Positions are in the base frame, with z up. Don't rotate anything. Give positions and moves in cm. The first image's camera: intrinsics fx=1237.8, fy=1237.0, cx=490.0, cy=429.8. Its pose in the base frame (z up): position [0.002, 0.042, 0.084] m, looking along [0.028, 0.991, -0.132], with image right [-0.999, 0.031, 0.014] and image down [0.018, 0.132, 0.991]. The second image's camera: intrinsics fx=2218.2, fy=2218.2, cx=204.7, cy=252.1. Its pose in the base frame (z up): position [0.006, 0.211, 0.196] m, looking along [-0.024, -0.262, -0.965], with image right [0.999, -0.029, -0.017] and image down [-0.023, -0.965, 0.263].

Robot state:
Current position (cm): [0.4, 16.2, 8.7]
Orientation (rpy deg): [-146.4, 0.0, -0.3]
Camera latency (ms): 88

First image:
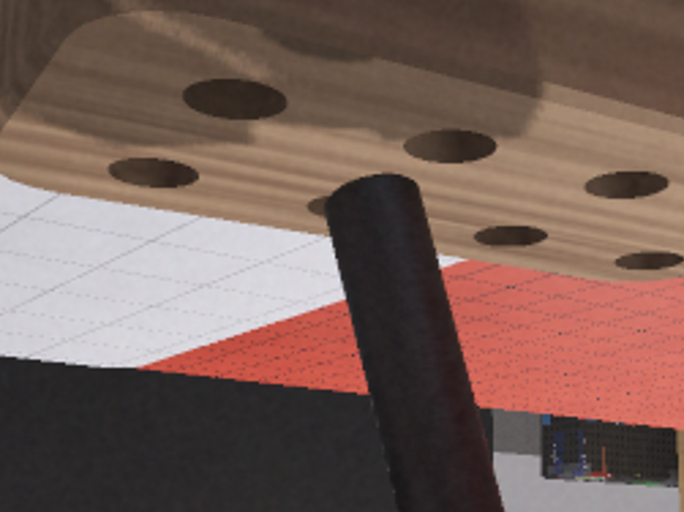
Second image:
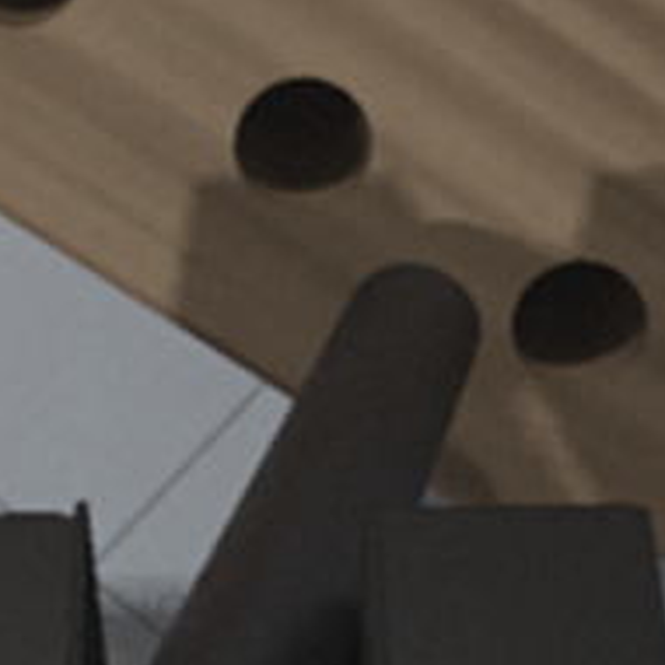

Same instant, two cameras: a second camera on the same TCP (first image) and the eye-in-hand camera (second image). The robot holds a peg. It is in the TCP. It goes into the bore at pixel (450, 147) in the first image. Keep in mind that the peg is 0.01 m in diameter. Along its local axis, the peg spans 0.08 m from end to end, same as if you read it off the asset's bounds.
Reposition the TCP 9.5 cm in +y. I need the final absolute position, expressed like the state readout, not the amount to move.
[0.4, 25.7, 8.7]
